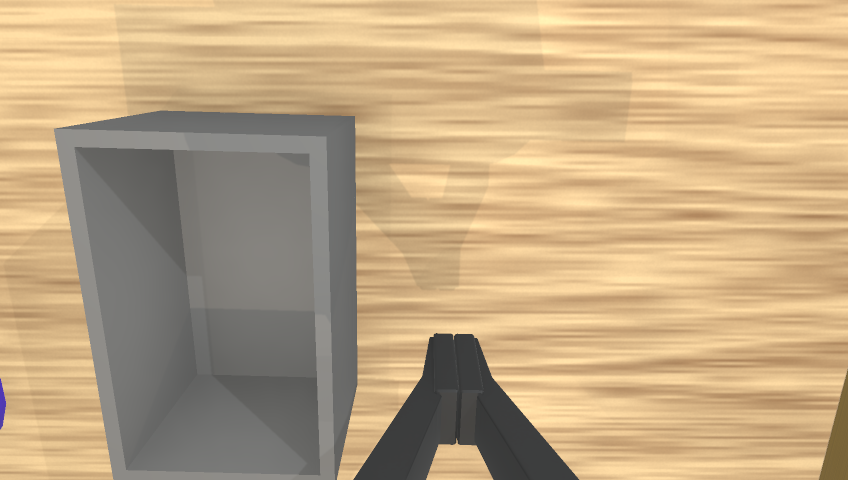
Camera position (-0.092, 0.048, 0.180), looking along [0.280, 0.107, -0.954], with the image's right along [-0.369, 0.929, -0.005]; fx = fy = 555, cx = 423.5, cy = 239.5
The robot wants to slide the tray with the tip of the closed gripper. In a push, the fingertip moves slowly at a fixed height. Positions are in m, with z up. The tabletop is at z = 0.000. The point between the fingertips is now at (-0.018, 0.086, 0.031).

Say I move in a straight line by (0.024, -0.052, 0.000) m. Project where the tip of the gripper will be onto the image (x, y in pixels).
(262, 365)

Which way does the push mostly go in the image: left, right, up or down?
left

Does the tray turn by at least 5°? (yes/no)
yes

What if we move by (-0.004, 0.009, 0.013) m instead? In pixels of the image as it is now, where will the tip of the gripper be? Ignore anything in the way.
(488, 379)

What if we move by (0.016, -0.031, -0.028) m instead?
(350, 326)
